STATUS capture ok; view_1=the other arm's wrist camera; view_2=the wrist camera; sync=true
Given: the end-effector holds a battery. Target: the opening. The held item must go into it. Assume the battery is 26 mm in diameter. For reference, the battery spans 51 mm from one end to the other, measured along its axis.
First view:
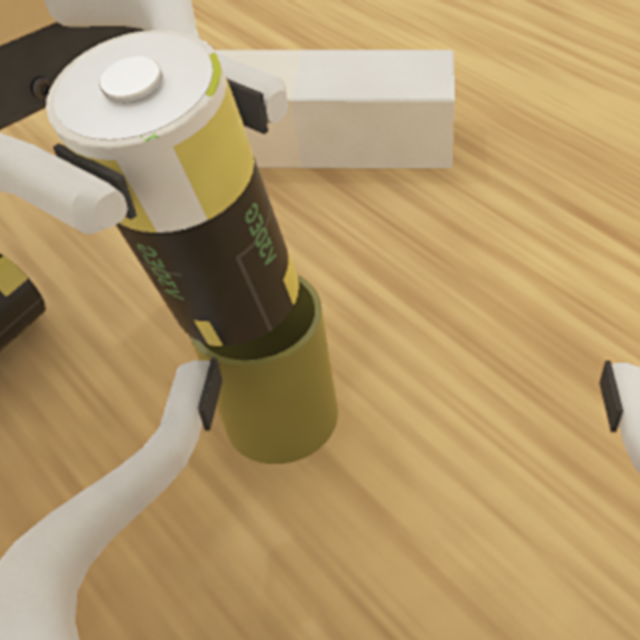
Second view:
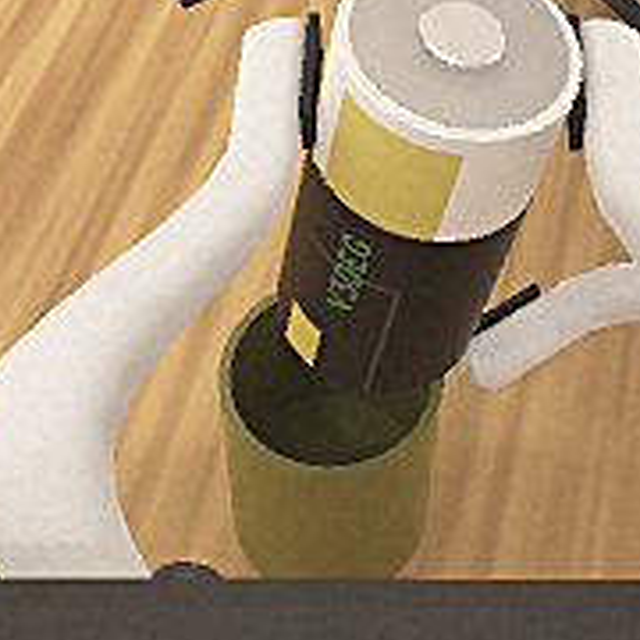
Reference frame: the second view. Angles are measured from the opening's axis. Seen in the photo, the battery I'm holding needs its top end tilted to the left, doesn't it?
Yes

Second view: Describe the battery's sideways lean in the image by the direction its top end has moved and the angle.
Right, 8.3°

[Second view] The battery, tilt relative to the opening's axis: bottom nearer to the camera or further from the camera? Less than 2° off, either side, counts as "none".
none
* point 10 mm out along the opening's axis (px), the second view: (332, 332)
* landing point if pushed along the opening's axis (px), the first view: (247, 334)
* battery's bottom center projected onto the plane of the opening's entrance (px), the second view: (374, 354)
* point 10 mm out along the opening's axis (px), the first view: (246, 281)
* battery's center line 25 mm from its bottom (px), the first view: (193, 206)
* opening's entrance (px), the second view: (332, 372)
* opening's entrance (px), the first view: (254, 313)
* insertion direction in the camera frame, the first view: [0.01, 0.60, 0.80]
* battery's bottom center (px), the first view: (236, 294)
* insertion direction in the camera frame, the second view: [-0.07, 0.68, 0.73]

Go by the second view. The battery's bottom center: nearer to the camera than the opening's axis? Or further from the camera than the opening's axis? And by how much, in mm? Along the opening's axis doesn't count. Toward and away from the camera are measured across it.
2.9 mm further
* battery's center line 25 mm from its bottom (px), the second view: (414, 186)
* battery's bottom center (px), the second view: (377, 303)

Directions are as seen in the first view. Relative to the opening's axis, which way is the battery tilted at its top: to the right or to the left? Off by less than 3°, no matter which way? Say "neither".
left

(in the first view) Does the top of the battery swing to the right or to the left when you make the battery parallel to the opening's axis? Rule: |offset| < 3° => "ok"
right
